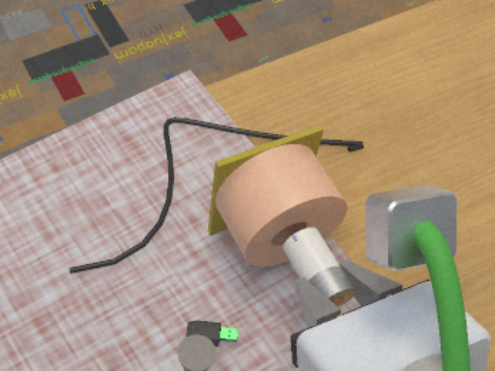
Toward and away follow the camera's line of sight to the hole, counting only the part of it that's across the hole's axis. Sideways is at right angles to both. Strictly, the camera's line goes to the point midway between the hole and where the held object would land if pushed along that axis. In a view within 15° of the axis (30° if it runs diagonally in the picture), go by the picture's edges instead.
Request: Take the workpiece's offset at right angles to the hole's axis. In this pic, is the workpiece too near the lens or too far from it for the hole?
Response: Too near
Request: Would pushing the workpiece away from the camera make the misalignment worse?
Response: No
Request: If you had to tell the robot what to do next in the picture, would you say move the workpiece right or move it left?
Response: I'd say move it left.
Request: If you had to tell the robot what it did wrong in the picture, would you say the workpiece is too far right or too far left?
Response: I'd say it's too far right.
